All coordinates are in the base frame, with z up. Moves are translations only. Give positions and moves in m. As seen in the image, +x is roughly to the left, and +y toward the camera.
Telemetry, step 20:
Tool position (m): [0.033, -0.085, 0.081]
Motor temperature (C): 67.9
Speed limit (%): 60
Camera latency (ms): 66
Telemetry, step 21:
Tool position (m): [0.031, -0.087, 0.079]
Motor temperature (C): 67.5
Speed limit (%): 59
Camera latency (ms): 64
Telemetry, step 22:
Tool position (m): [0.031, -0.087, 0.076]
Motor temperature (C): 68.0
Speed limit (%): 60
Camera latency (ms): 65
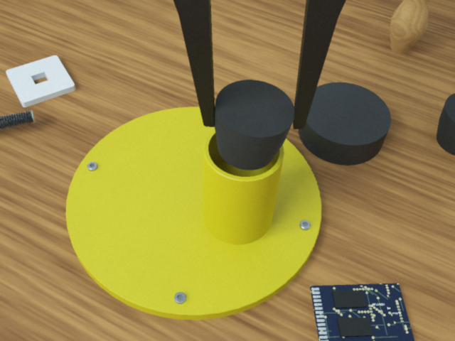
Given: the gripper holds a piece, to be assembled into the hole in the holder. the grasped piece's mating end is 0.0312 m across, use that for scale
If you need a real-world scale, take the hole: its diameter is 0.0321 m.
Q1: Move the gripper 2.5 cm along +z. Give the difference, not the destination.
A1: [0.000, 0.000, 0.025]

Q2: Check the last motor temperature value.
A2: 68.0 C
